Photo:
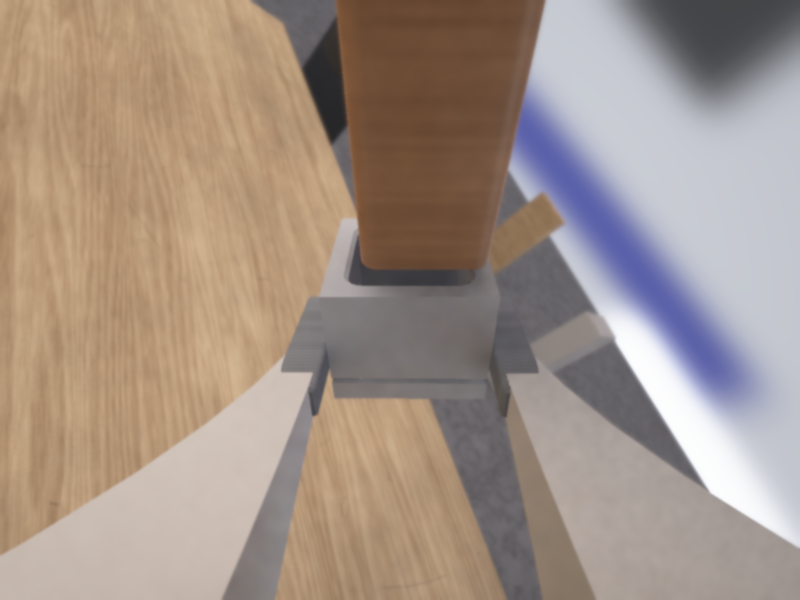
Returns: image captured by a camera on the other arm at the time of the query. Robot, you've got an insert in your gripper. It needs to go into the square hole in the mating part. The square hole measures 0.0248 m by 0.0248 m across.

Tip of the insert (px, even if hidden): (422, 230)
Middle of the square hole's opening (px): (409, 251)
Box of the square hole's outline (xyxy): [346, 226, 473, 283]
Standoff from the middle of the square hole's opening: 6 mm
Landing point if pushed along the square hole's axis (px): (422, 255)
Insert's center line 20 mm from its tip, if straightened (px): (425, 129)
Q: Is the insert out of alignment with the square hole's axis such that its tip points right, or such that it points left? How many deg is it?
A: 1° left
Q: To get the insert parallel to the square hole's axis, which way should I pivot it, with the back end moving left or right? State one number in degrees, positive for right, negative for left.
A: -1
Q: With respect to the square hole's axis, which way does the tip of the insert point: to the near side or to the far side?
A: Far side
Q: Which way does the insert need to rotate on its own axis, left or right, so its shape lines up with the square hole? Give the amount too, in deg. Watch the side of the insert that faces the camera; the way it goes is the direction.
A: 1° left
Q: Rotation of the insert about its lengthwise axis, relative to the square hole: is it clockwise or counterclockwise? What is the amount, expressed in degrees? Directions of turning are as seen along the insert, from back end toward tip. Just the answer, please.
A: 1° counterclockwise
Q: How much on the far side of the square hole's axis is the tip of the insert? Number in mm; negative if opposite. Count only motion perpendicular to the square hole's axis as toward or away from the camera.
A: -2
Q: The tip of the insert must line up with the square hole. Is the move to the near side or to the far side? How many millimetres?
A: 2 mm to the far side
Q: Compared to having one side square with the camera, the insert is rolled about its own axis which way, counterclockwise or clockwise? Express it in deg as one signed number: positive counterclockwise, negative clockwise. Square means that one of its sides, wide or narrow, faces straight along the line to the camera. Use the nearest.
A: 4
